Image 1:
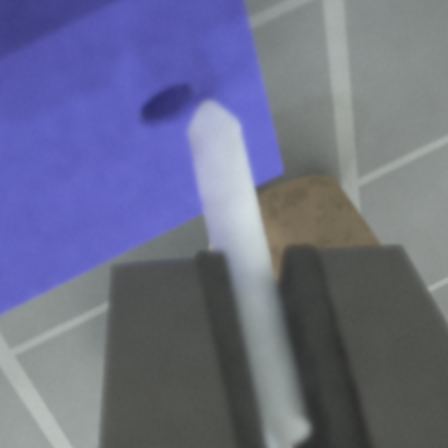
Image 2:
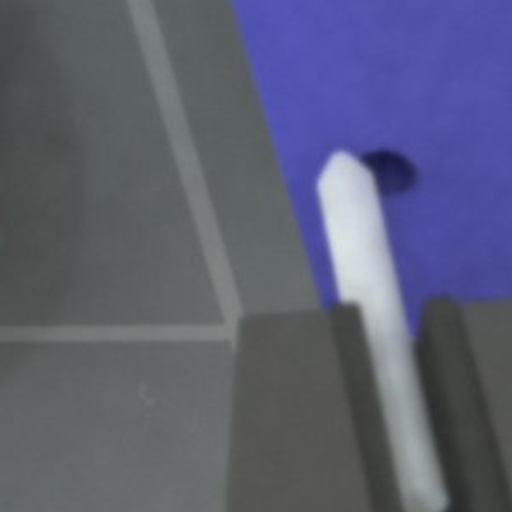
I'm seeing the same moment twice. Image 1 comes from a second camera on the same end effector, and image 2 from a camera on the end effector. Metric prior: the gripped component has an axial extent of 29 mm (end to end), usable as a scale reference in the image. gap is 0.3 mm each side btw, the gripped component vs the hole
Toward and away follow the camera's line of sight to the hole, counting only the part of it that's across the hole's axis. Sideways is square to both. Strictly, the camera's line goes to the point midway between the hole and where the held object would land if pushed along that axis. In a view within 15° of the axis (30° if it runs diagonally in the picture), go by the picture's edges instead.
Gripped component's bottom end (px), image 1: (208, 106)
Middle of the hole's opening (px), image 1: (169, 105)
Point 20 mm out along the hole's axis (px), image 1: (289, 319)
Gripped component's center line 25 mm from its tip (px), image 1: (267, 375)
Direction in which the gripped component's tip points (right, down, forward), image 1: [-0.08, -0.72, 0.69]
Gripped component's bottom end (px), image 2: (340, 158)
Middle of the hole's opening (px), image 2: (384, 176)
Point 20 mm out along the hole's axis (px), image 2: (349, 371)
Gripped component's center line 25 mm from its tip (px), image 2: (402, 445)
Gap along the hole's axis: 0 mm
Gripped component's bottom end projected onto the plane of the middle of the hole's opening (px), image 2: (340, 154)
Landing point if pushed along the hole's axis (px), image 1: (206, 102)

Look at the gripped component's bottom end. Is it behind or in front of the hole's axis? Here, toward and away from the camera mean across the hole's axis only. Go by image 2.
In front

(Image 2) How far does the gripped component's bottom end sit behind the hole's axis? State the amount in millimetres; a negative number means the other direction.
-1

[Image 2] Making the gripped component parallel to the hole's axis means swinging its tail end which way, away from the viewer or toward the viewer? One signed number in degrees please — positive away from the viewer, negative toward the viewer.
-7

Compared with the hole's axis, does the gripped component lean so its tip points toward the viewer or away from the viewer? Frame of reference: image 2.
Toward

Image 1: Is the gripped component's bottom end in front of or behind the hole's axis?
Behind

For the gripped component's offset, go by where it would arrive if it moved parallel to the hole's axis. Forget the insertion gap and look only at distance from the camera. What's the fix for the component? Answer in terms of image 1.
Move it toward the camera.

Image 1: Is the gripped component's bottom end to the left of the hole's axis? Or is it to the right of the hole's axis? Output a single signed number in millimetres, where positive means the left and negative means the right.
-3
